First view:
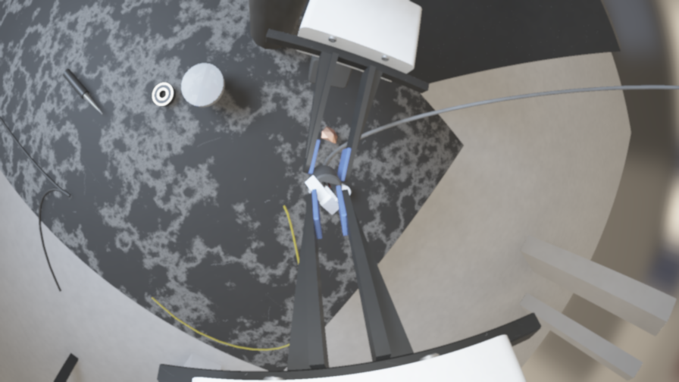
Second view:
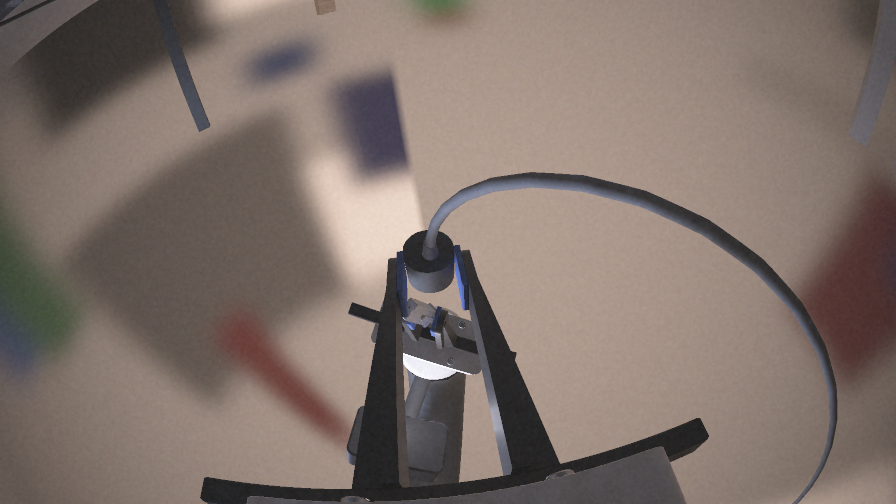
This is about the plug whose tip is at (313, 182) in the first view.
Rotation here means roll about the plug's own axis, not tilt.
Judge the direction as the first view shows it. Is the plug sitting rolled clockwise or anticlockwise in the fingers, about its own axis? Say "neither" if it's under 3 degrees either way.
anticlockwise
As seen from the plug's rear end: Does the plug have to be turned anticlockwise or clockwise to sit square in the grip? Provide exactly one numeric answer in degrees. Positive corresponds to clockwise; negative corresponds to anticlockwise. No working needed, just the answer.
26
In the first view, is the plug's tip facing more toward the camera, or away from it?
away
